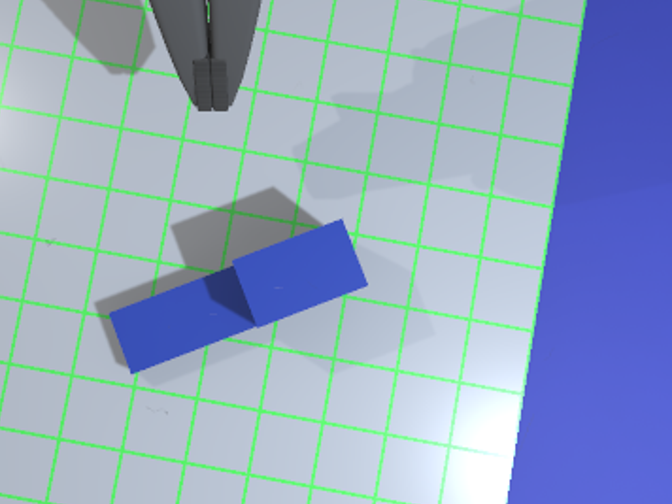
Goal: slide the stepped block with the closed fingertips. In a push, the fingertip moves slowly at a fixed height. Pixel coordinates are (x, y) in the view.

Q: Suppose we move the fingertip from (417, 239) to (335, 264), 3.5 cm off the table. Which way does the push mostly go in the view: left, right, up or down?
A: left

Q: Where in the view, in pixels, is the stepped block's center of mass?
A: (265, 287)

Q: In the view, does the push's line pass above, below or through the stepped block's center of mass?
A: Through it

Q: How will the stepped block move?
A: It slides along with almost no turn.
